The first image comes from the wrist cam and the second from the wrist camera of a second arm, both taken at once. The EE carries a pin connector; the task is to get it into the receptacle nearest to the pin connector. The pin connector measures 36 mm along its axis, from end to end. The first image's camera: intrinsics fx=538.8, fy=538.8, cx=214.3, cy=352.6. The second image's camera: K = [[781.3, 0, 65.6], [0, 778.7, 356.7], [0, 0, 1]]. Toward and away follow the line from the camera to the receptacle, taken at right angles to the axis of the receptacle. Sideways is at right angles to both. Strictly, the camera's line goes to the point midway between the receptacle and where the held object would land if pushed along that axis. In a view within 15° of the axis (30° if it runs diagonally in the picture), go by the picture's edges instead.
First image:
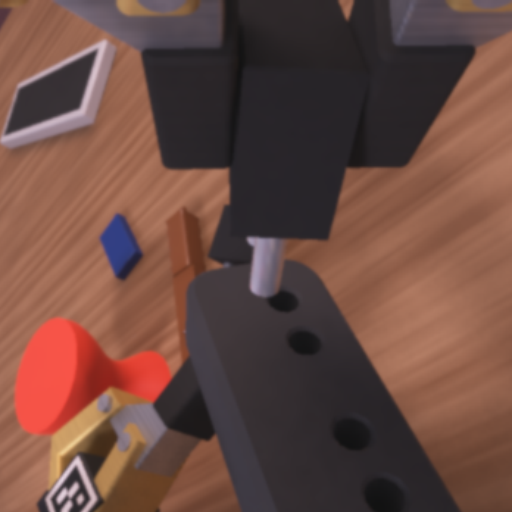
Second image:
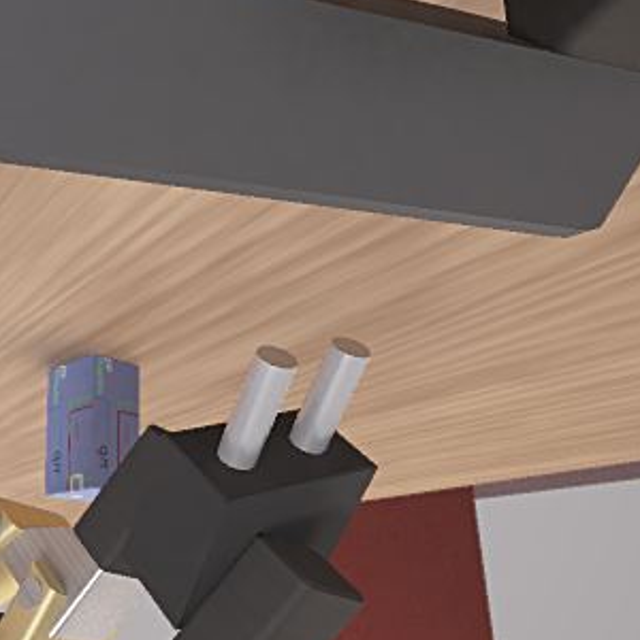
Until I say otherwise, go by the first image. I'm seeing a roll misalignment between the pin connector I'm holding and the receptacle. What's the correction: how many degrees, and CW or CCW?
16° CCW

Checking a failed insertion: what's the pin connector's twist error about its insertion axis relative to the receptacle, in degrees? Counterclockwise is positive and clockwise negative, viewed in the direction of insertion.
-16°

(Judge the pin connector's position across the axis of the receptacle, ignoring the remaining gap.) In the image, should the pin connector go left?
No

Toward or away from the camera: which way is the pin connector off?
Toward the camera

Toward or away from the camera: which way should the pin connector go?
Away from the camera
